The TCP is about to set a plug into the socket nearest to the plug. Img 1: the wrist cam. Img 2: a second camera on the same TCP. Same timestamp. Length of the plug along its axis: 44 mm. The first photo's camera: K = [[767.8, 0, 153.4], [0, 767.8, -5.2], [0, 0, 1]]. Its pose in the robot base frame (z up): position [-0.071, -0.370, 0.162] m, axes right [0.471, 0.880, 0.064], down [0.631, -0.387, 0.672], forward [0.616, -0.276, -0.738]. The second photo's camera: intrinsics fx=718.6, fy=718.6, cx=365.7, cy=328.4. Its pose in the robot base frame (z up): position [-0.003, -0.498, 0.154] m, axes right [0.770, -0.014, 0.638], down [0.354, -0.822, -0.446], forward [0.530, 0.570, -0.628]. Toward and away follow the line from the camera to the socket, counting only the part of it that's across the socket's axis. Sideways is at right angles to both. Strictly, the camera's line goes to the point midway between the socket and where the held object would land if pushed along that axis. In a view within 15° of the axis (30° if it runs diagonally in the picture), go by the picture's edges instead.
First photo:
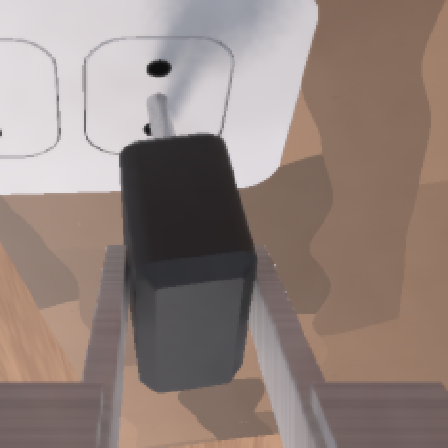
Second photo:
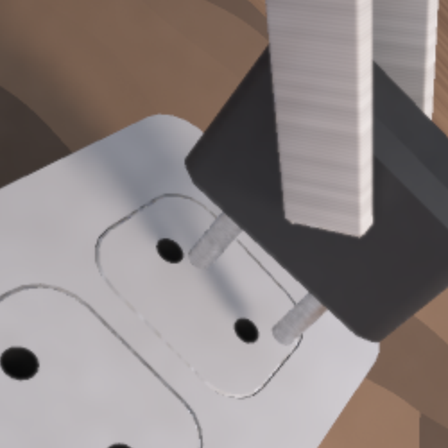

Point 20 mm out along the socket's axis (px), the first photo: (164, 183)
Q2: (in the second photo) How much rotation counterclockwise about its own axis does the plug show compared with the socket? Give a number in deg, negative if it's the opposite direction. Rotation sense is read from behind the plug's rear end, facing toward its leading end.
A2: 3
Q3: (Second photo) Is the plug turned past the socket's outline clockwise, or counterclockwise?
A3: counterclockwise
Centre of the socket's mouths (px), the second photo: (208, 291)
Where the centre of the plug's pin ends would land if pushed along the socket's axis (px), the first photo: (155, 114)
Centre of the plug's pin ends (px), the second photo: (240, 299)
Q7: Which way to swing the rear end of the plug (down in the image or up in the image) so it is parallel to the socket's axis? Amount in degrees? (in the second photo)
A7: 3° down
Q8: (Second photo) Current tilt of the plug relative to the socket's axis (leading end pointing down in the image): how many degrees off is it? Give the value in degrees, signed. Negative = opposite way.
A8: 3
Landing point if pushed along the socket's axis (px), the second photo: (227, 310)
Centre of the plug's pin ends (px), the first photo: (156, 131)
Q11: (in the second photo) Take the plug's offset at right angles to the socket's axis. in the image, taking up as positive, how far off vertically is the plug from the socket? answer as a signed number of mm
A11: -4.6 mm
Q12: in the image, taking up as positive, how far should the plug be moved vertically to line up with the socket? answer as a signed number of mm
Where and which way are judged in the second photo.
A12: +4.6 mm
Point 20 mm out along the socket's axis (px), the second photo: (272, 230)
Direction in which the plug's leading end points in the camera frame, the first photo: [-0.14, -0.63, 0.77]
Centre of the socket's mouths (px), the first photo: (156, 100)
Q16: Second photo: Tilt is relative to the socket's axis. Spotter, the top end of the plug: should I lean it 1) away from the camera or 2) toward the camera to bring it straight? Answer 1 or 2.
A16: 2
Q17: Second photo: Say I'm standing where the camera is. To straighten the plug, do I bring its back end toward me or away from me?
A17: Toward
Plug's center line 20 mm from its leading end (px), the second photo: (307, 228)
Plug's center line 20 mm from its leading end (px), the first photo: (172, 213)
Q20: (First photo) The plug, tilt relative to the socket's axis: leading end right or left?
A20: Left
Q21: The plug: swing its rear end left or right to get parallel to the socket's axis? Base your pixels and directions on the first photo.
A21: Left
